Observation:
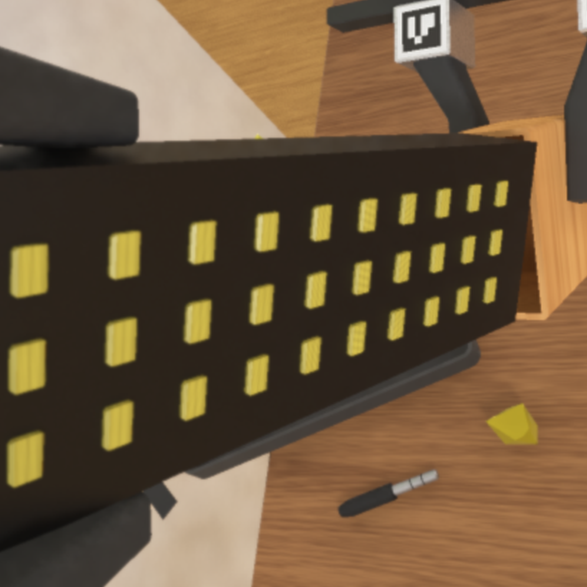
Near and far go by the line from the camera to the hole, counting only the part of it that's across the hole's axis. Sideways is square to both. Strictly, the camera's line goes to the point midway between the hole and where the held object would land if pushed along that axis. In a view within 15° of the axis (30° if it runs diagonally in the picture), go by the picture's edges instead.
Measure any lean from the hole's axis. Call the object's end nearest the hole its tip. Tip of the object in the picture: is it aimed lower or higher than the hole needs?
lower

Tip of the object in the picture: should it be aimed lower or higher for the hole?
higher

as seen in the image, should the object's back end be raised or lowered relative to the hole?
it should be lowered.

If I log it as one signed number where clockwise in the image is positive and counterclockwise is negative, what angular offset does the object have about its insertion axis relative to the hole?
11°

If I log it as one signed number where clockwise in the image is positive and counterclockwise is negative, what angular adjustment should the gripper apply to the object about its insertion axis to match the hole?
-11°

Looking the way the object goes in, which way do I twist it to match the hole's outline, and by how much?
Counterclockwise, 11°

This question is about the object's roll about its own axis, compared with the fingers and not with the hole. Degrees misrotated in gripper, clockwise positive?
+10°

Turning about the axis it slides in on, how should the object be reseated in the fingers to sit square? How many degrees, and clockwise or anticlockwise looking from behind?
10 degrees anticlockwise

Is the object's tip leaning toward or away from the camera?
It's leaning toward the camera.

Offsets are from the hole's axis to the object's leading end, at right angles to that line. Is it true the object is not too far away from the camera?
Yes

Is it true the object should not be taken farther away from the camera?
No
